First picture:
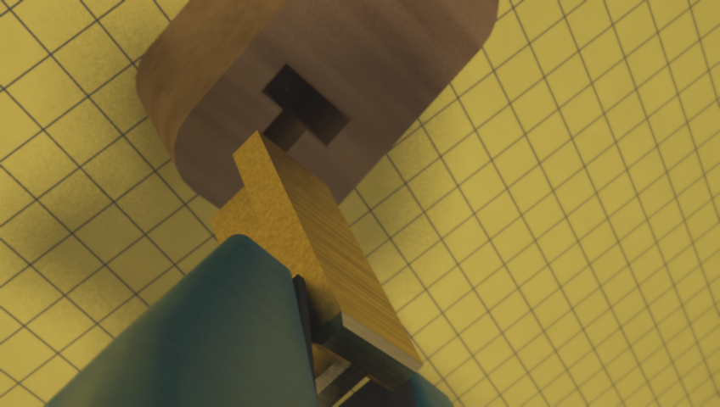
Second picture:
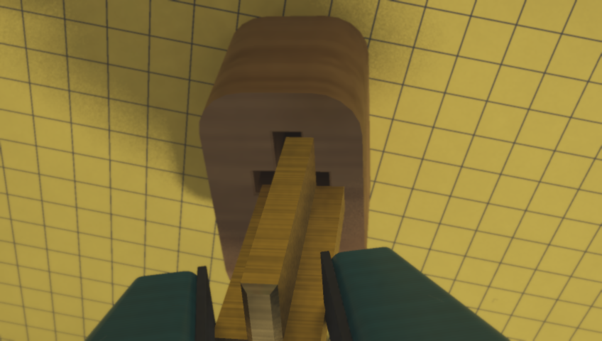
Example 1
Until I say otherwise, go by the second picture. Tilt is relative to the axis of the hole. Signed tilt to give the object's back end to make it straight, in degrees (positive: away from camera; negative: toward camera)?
+7°

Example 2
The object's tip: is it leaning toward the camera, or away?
away

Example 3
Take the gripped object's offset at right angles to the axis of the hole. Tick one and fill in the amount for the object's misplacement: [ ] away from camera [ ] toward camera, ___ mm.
Toward camera, 8.4 mm

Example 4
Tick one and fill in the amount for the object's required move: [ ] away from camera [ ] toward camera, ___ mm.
Away from camera, 8.4 mm

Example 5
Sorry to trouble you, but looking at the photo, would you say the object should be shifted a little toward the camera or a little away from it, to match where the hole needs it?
away

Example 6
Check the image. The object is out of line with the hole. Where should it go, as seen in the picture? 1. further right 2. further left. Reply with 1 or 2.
2

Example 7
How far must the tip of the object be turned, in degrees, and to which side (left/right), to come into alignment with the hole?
2 degrees, left

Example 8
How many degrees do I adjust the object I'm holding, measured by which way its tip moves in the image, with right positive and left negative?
-2°

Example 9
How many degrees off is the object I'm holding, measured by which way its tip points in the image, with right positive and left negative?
2°
